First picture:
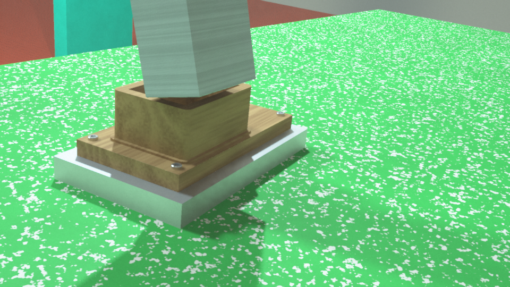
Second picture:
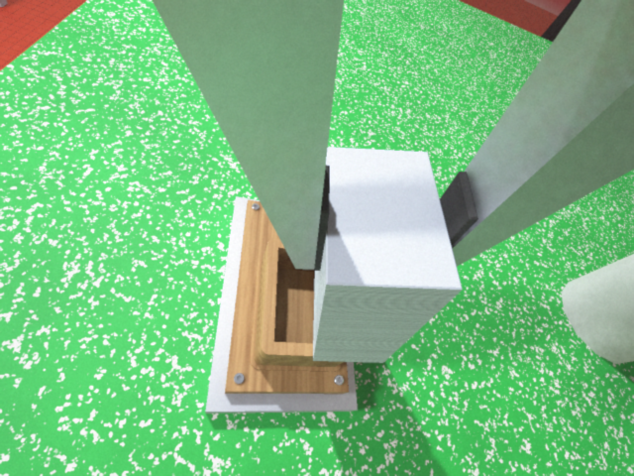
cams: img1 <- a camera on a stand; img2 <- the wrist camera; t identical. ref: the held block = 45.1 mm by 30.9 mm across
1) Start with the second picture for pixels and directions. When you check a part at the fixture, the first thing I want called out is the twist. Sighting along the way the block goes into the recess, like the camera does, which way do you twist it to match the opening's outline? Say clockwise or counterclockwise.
counterclockwise

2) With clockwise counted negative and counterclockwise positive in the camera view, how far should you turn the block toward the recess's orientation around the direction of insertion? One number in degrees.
+3°

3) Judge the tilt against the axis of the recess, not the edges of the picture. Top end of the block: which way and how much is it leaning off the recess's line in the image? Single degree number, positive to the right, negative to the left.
-14°

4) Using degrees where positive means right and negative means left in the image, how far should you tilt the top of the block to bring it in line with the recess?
14°

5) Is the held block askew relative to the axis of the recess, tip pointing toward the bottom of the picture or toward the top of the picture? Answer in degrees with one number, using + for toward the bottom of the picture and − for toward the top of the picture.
0

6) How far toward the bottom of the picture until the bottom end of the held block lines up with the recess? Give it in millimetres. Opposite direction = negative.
-9.3

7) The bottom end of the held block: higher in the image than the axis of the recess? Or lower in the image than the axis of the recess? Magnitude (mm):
9.3 mm lower

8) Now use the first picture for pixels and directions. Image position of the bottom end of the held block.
(202, 88)

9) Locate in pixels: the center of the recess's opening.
(186, 87)

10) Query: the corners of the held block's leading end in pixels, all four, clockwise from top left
(145, 97), (205, 80), (256, 79), (199, 97)

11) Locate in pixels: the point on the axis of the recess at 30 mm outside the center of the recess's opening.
(189, 26)

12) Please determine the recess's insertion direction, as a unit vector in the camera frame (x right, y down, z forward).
[-0.09, 0.92, 0.37]

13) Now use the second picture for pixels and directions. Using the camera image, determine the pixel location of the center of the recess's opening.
(310, 293)

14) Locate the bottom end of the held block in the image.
(346, 312)

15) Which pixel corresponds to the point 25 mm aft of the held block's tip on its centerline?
(354, 291)

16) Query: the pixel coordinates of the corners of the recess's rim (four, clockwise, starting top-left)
(278, 247), (339, 255), (345, 345), (274, 341)

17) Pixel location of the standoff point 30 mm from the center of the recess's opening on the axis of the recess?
(330, 266)

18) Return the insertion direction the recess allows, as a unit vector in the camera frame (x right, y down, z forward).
[-0.29, 0.51, 0.81]

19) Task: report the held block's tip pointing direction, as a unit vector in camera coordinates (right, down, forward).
[-0.05, 0.54, 0.84]

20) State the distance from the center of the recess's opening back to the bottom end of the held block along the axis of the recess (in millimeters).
5.2

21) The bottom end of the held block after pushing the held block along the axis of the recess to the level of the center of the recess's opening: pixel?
(342, 315)

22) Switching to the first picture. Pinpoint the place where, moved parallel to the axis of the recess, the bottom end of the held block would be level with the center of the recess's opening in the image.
(202, 98)

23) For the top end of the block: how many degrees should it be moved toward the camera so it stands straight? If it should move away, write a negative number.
+9°
